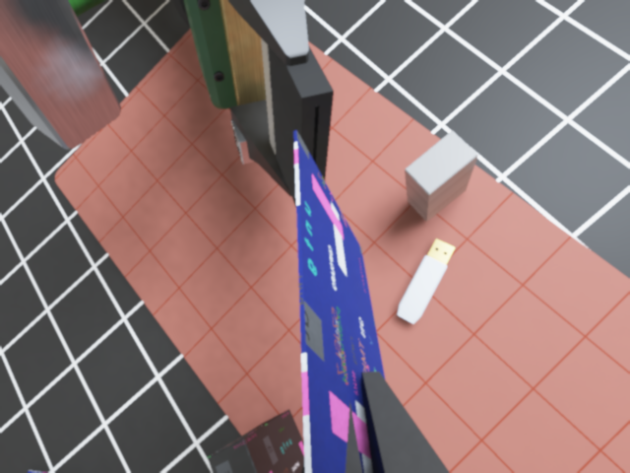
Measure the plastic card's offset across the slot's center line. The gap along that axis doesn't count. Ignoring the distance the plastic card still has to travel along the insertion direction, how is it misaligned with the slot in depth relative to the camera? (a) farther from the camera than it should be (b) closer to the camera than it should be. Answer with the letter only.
b

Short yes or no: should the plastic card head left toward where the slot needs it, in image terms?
Yes

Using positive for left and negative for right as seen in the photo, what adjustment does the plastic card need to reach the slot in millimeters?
+1.5 mm

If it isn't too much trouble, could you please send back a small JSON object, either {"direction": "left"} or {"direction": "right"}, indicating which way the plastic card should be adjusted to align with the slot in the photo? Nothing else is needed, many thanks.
{"direction": "left"}

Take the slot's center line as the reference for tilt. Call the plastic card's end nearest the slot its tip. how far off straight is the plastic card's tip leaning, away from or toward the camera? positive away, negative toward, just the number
+18°

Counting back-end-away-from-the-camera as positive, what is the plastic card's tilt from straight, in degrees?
-18 degrees

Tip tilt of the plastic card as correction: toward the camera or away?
As correction, the tip should be tilted 18° toward the camera.

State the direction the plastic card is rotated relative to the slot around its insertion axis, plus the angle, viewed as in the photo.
counterclockwise, 23°

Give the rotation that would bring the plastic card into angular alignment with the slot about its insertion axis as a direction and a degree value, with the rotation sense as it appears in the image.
clockwise 23 deg

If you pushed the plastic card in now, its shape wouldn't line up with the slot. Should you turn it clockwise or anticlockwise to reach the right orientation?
Turn it clockwise.

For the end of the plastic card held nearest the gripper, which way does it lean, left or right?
left

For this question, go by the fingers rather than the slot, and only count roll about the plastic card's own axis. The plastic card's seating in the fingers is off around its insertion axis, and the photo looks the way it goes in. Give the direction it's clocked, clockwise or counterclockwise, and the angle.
counterclockwise, 23°
